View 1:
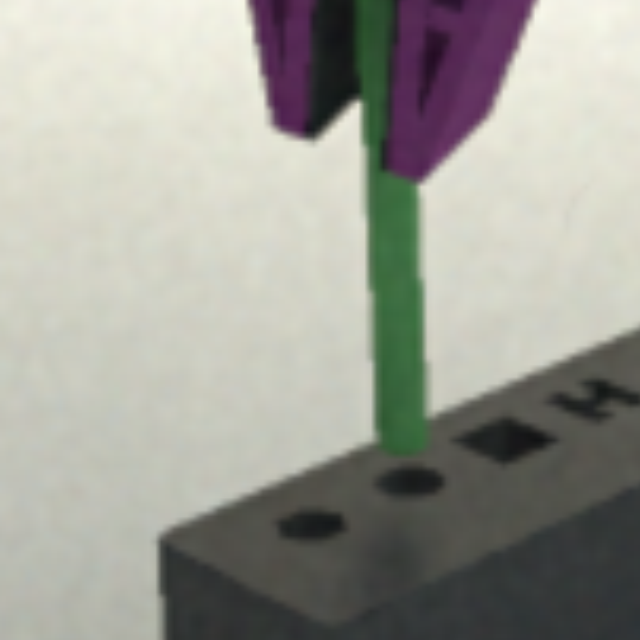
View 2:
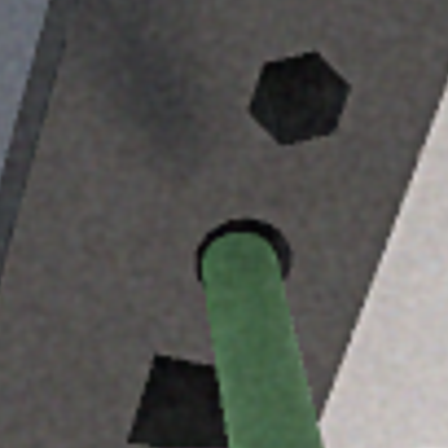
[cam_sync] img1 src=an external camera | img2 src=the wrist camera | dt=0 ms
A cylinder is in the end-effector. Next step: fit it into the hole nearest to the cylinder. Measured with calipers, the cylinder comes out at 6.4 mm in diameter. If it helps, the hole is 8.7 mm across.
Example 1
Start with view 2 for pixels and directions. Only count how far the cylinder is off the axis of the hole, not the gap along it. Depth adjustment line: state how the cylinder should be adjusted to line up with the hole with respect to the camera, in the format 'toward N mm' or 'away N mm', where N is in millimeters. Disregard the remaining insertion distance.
away 3.4 mm
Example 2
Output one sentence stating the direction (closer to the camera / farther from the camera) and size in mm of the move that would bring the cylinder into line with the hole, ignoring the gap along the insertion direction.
Move it 3.4 mm farther from the camera.
